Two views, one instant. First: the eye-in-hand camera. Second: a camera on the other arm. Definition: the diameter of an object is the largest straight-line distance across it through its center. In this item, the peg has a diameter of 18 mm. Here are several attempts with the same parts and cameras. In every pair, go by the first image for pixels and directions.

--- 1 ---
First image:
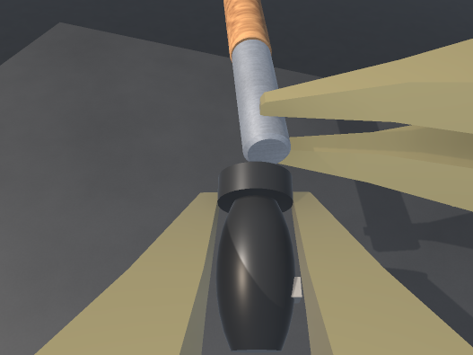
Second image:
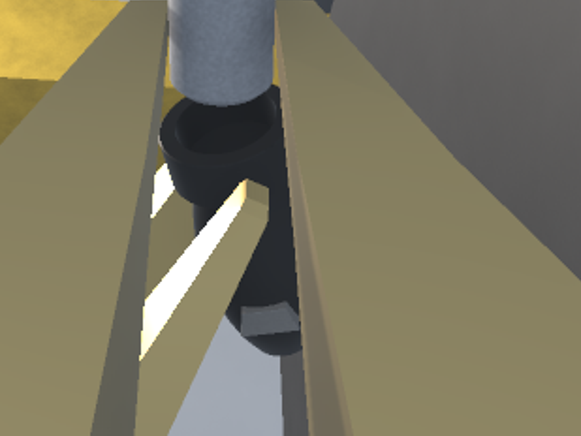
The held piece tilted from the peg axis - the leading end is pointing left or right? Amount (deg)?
Right, 7.0°

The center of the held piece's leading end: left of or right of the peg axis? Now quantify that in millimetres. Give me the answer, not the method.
Left, 5.8 mm

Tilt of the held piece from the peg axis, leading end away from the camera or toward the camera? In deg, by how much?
Toward, 12.2°
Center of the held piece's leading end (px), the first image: (255, 178)
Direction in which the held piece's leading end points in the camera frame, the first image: [0.00, -0.90, 0.44]

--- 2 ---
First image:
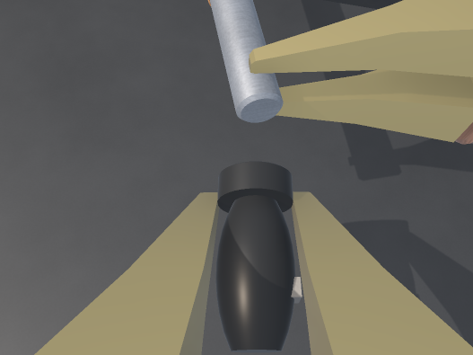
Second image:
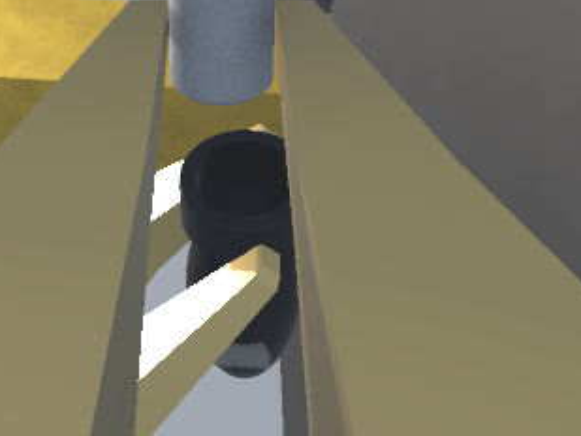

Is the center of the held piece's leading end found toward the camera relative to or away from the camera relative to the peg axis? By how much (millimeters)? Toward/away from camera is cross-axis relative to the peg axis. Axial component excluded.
Away, 3.4 mm

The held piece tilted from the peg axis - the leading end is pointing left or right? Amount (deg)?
Right, 11.8°

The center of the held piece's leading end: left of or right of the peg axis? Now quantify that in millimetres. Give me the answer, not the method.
Left, 7.8 mm

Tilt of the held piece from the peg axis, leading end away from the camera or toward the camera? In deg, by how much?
Away, 1.7°
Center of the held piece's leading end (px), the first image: (255, 178)
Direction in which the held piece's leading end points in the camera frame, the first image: [0.00, -0.90, 0.44]

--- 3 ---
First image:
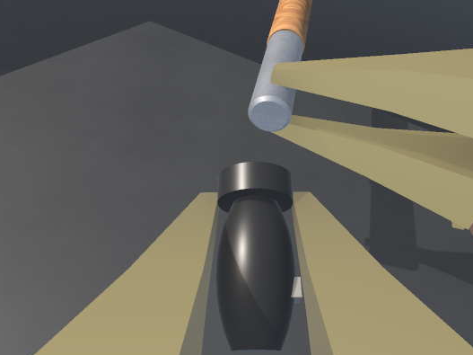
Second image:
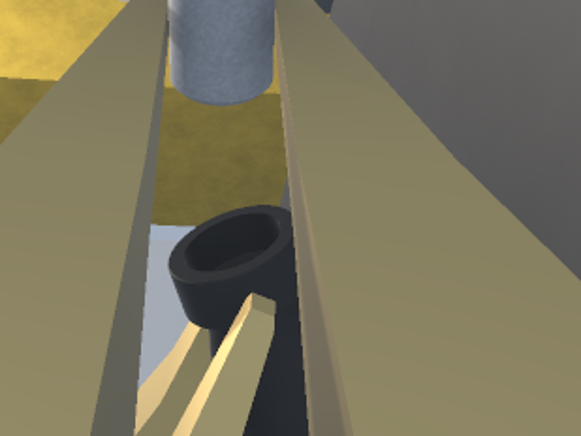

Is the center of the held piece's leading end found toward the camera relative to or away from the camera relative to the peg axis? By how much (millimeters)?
Away, 2.1 mm

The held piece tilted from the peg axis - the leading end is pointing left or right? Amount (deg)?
Left, 12.2°

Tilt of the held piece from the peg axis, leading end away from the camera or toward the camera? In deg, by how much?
Toward, 18.3°
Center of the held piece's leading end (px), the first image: (255, 178)
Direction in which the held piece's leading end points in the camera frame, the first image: [0.00, -0.90, 0.44]

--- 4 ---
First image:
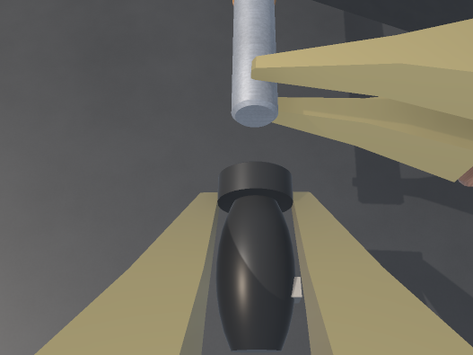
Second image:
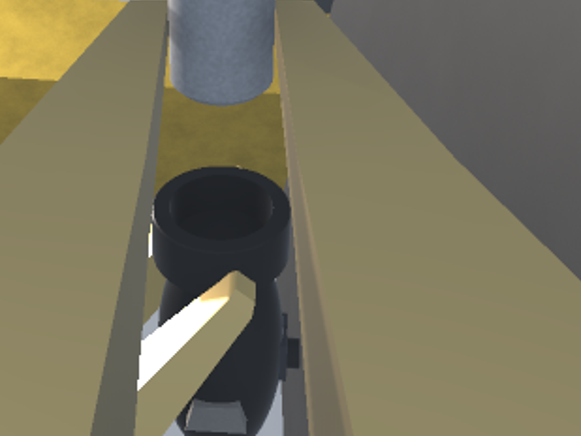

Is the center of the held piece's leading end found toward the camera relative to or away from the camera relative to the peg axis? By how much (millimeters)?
0.0 mm

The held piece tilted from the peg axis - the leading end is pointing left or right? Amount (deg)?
0.0°

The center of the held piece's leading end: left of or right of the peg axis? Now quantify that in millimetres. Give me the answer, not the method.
0.0 mm

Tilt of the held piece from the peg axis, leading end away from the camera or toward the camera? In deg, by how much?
0.0°
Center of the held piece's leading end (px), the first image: (255, 178)
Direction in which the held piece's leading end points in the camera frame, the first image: [0.00, -0.90, 0.44]

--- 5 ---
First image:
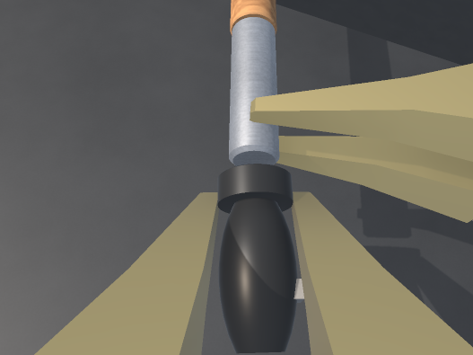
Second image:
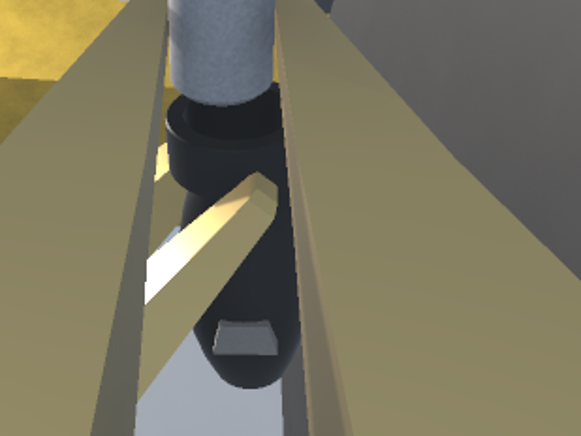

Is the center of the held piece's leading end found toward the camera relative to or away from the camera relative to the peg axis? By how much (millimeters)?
Away, 3.0 mm

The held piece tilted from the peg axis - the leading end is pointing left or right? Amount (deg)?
Left, 1.6°

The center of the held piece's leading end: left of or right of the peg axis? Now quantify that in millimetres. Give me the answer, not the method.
Right, 0.1 mm

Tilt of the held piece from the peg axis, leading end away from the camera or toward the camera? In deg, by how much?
Toward, 3.3°
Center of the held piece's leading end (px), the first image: (254, 178)
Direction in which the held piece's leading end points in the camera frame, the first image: [-0.03, -0.92, 0.39]

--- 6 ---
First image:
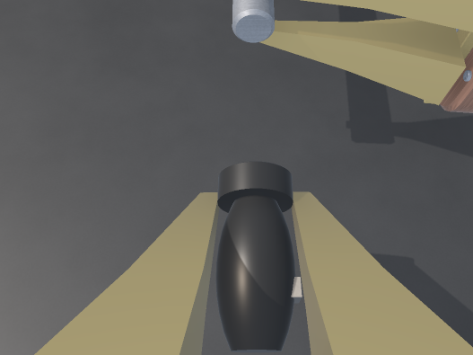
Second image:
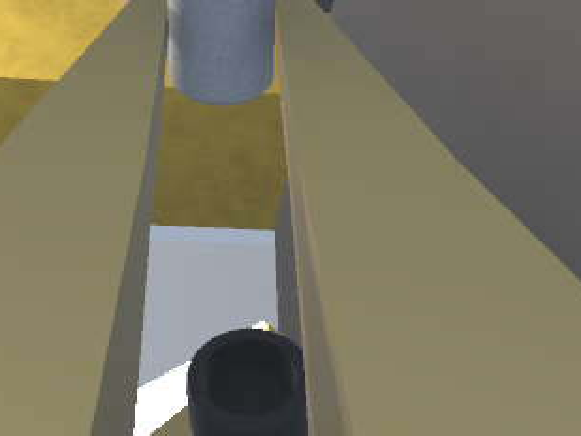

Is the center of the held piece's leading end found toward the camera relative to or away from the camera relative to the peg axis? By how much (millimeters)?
Away, 5.9 mm

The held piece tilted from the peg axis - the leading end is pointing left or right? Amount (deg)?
Right, 0.3°

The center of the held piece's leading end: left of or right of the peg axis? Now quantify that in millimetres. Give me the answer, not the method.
Left, 0.1 mm

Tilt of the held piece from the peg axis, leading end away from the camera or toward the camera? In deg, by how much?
Toward, 2.6°
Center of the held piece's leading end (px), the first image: (255, 178)
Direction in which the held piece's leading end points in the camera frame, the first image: [0.00, -0.90, 0.44]
